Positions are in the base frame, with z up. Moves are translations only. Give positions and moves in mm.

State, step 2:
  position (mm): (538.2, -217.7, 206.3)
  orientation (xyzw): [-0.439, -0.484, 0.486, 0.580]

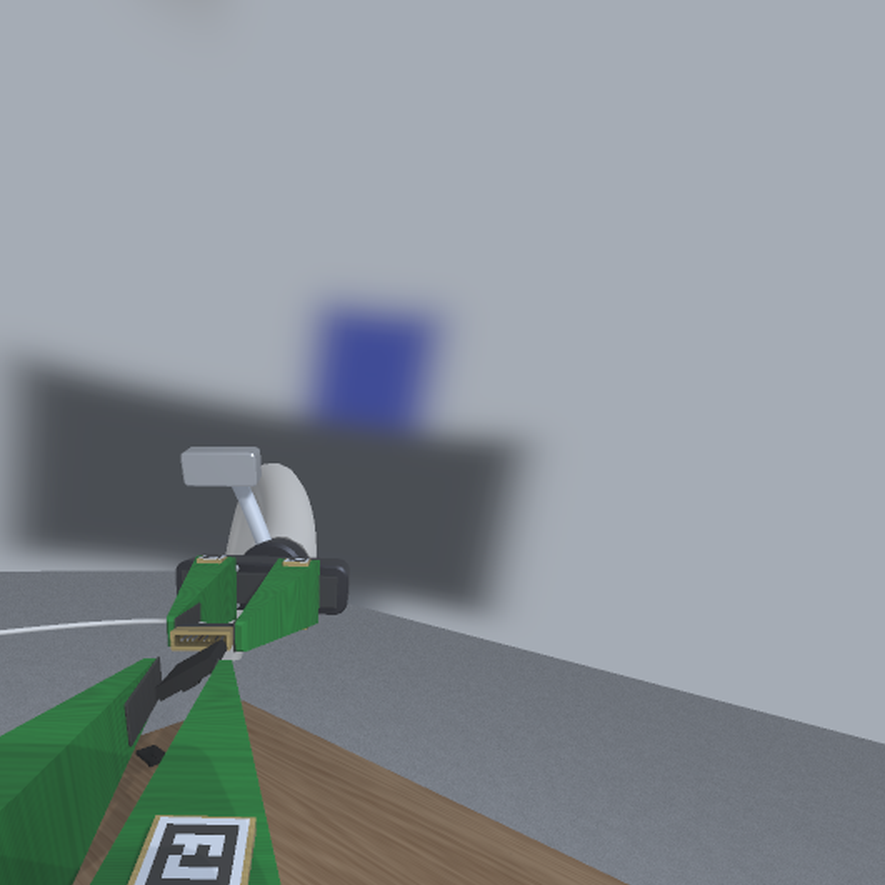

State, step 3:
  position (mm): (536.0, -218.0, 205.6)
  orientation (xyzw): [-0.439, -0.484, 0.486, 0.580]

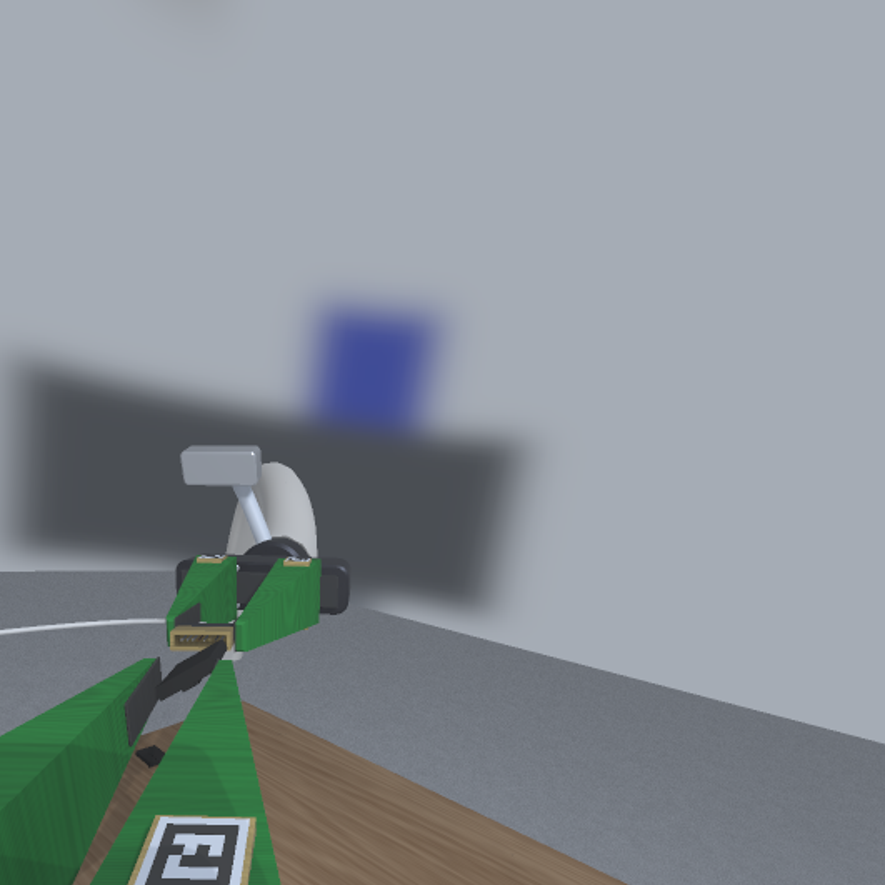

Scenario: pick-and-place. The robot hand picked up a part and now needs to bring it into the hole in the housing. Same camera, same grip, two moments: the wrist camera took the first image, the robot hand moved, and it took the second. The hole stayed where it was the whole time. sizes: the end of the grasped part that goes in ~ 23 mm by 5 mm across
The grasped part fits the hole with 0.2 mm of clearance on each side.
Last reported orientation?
[-0.439, -0.484, 0.486, 0.580]
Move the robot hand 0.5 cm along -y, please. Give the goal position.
(536.0, -223.0, 205.6)
